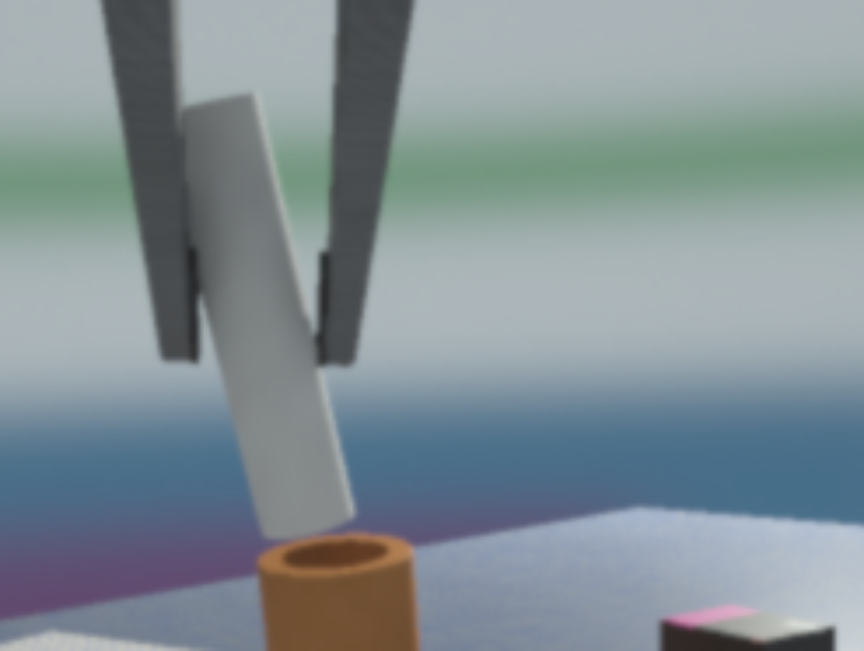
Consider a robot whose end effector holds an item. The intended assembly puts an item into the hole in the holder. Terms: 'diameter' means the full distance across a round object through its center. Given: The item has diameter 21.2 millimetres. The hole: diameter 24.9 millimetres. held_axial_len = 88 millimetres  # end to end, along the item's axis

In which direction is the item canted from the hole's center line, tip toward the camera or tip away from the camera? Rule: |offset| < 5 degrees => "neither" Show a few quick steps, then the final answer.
If it were straight, the item would be seen about 77° from end-on
It's seen about 76° from end-on
Its rear end leans 77 - 76 = 1° toward the camera, so its tip points away from the camera
Answer: neither
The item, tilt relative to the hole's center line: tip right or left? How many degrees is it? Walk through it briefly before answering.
Tip at (308, 523)
50 mm back along its center line: (253, 297)
If it were straight, that would be at (285, 292)
The difference has a component of 32.5 px left
At about 4.75 px/mm, that's 32.5 / 4.75 = 6.8 mm
Its rear end leans asin(6.8 / 50) = 8° that way, so its tip points right
Answer: 8 degrees right
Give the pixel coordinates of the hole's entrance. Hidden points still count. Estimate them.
(334, 554)
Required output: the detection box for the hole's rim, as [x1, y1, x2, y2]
[280, 539, 389, 569]
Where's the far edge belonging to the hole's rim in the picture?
(333, 540)
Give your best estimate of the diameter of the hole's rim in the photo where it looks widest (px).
110
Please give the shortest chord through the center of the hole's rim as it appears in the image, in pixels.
28
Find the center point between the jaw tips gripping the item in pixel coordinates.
(258, 354)
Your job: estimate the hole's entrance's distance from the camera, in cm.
29.5 cm
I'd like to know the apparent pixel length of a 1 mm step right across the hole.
4.4
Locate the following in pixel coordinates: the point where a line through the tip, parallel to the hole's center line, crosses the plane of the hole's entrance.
(311, 555)
